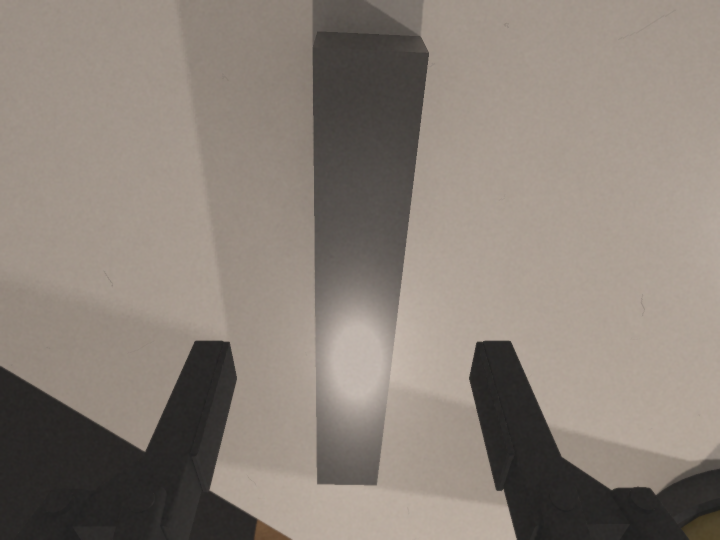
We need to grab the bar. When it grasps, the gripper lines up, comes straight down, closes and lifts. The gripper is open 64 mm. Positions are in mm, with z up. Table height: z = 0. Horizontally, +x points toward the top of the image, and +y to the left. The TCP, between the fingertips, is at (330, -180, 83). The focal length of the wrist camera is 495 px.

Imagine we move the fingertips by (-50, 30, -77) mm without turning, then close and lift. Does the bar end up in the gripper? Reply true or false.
false

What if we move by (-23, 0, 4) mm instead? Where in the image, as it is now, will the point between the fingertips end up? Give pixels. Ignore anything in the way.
(354, 426)
